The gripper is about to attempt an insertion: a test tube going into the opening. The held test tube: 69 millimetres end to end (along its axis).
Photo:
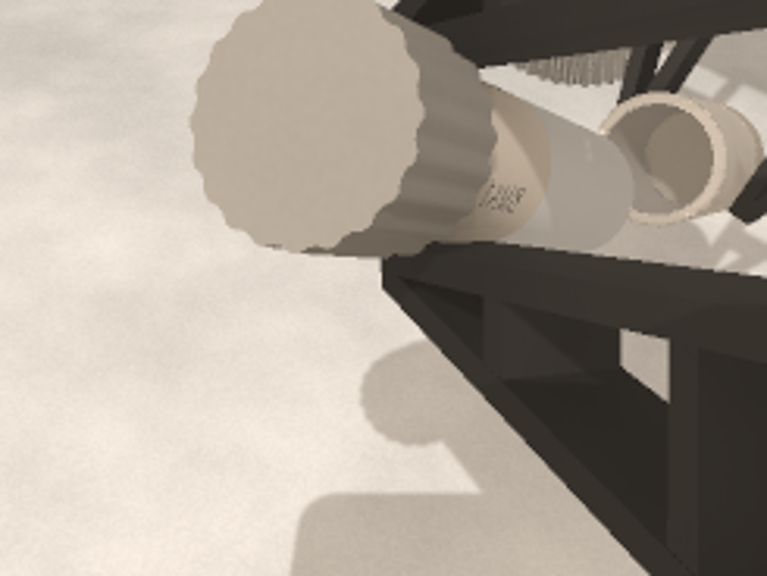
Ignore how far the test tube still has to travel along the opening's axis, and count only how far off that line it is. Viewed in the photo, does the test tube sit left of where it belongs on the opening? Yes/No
Yes
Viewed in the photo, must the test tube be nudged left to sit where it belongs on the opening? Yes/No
No
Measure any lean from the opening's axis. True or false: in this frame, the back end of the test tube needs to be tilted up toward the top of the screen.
False
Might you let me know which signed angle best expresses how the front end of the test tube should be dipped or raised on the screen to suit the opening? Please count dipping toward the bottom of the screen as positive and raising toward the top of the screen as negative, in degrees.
-6.5°
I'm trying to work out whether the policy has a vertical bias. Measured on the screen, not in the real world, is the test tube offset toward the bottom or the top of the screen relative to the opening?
Bottom
